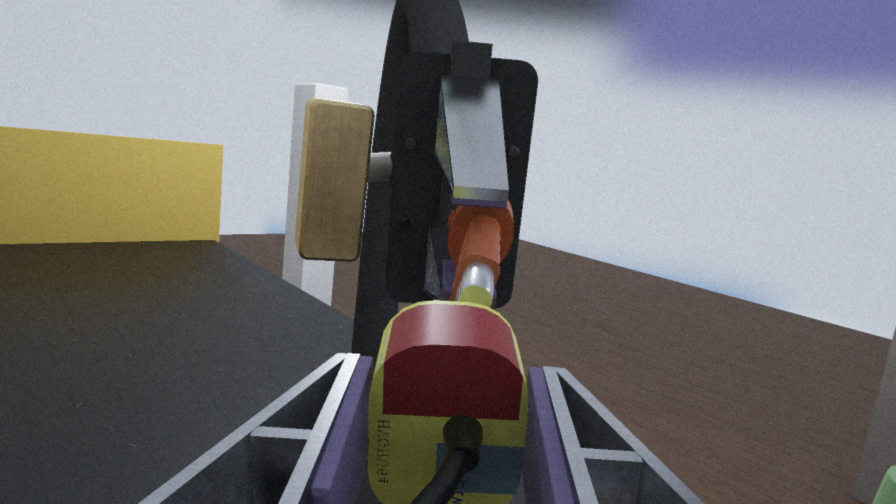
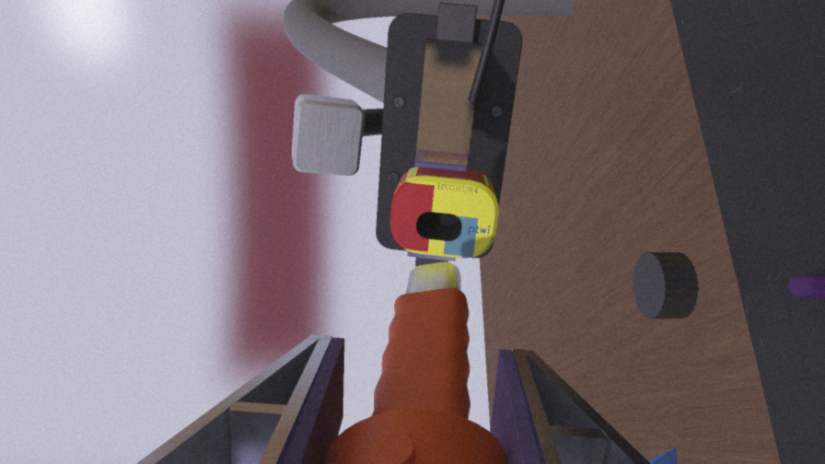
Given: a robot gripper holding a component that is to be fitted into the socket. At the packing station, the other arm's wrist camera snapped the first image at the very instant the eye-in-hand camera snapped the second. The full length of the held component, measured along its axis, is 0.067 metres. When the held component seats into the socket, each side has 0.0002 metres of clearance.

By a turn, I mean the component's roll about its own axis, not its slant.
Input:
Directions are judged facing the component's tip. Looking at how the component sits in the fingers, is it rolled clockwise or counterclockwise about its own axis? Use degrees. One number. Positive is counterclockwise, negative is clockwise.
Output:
-14
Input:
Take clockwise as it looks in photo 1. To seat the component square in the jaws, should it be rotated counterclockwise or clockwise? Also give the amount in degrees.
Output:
counterclockwise, 14°
